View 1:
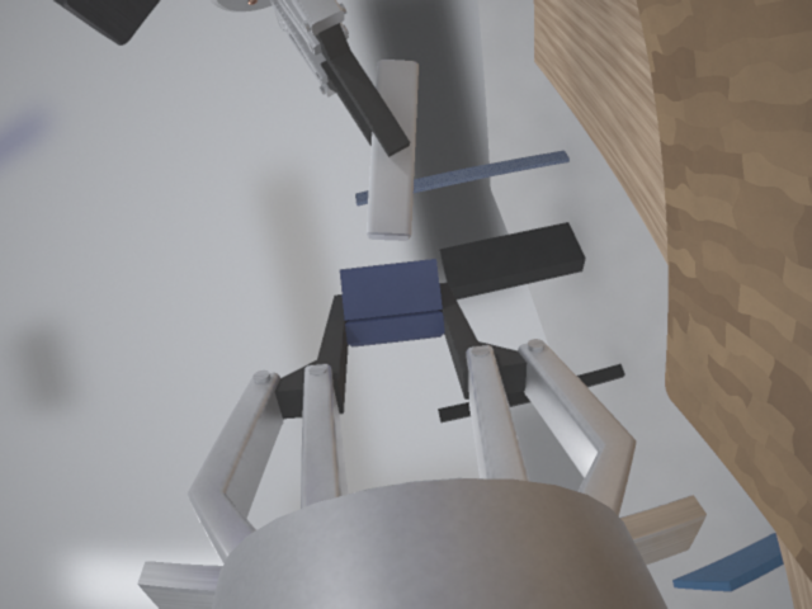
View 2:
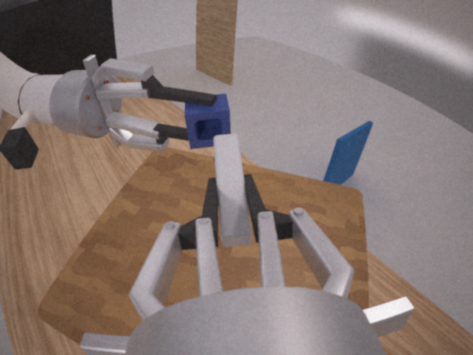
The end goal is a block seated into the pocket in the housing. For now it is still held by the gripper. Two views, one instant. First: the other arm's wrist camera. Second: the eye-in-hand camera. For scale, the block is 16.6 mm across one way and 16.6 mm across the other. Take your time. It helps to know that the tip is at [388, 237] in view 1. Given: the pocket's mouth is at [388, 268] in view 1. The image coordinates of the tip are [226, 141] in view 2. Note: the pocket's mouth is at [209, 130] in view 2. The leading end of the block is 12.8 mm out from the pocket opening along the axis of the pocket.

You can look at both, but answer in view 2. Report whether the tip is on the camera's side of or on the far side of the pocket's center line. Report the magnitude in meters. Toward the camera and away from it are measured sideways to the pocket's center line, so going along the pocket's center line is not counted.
far side, 0.0017 m
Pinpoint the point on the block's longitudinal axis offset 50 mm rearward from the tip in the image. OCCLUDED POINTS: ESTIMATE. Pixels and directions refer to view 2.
[233, 207]
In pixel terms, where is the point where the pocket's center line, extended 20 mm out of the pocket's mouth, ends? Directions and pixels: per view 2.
[210, 149]
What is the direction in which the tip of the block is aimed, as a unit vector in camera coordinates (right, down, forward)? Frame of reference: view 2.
[-0.11, -0.83, 0.55]
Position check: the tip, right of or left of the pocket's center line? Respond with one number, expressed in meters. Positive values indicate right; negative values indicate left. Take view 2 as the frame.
0.0110
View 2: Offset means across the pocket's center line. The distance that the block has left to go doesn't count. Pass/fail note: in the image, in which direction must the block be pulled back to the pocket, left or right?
Left
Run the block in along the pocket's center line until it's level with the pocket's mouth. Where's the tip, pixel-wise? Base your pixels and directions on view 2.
[224, 130]
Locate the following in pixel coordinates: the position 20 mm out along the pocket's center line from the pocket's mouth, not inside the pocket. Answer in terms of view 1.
[382, 213]
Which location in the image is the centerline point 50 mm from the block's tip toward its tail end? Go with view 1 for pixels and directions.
[394, 114]
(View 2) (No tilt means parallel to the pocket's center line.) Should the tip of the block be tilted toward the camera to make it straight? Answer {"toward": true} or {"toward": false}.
{"toward": false}
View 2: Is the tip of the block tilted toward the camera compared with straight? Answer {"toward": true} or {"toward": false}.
{"toward": true}
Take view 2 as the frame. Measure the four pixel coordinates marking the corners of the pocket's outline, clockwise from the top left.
[194, 122], [220, 119], [222, 139], [197, 141]
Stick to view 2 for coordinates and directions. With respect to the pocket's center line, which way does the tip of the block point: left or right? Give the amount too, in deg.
right, 2°
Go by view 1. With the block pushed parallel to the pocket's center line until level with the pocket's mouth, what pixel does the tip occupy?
[392, 271]
